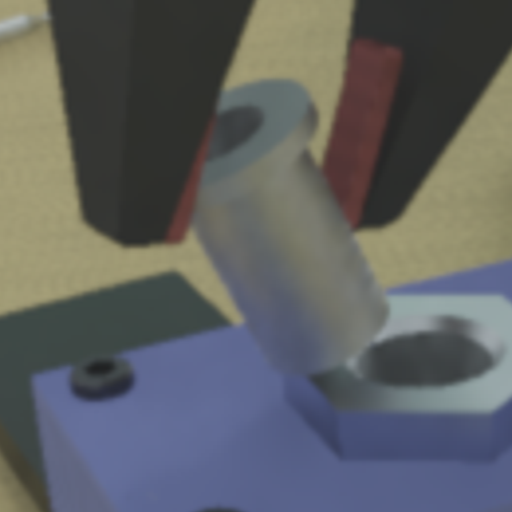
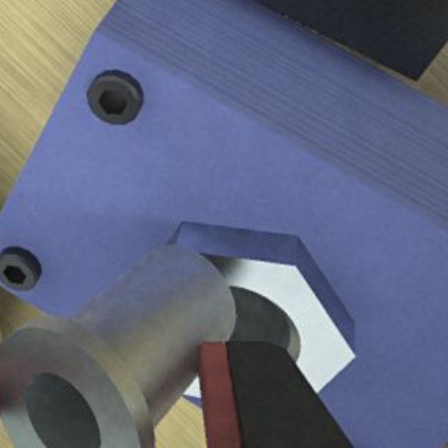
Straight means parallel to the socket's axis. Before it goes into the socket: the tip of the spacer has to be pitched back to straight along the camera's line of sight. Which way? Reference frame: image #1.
Toward the lens

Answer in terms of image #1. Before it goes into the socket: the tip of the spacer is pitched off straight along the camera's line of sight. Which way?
Away from the lens

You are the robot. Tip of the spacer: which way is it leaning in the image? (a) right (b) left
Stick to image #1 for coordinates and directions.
a

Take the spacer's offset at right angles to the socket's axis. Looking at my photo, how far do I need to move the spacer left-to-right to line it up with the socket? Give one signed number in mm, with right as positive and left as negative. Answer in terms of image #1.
+8 mm
